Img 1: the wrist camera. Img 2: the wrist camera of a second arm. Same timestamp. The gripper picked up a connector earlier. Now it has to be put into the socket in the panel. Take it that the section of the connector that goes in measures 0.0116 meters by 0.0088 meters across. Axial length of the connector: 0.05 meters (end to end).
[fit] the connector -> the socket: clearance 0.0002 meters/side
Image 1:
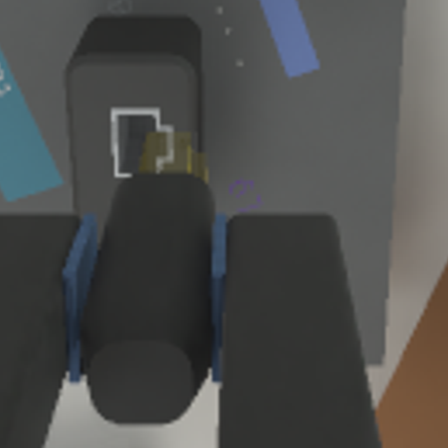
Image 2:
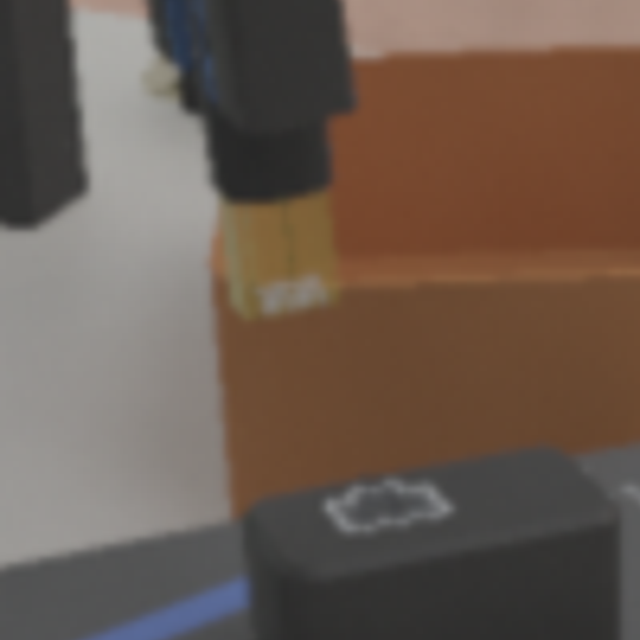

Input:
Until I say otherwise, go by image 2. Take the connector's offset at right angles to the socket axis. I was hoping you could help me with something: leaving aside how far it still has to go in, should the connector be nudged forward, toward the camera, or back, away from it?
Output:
forward

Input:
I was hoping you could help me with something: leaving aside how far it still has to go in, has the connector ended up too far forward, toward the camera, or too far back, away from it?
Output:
back

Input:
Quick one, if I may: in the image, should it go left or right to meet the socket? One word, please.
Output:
right

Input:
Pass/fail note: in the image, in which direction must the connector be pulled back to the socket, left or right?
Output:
Right

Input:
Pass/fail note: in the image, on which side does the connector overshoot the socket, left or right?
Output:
Left
